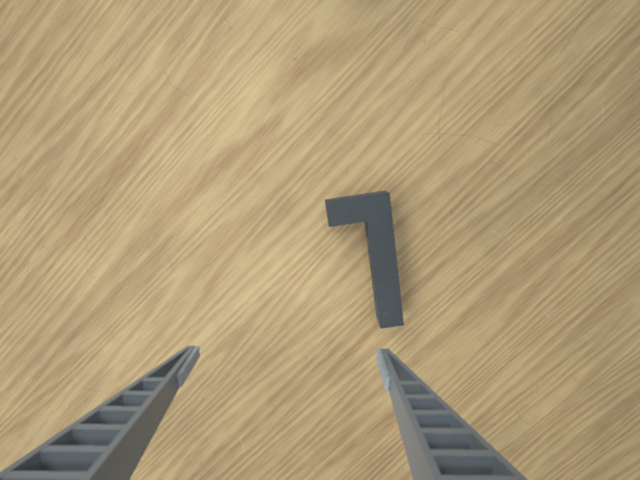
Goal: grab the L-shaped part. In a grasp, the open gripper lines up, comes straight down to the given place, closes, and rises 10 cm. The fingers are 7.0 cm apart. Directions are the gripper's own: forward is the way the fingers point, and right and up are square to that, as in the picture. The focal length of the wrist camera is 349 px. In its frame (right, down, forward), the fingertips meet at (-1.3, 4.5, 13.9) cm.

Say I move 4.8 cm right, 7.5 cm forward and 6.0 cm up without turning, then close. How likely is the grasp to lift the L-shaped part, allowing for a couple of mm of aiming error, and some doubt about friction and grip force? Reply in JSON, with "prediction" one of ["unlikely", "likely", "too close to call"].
{"prediction": "unlikely"}
